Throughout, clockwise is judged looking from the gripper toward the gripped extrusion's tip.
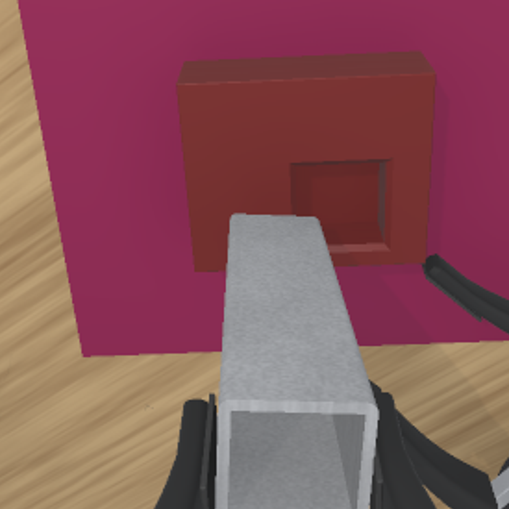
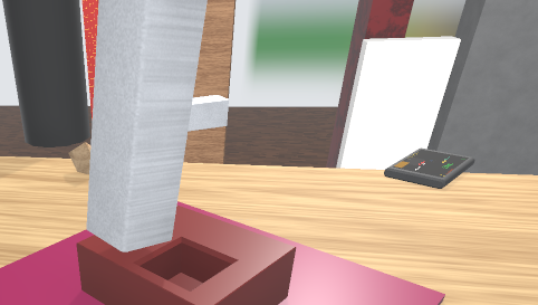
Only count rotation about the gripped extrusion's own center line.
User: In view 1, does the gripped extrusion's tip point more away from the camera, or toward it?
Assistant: Away

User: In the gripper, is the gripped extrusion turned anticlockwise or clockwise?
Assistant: Clockwise

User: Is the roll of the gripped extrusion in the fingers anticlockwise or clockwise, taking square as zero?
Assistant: Clockwise
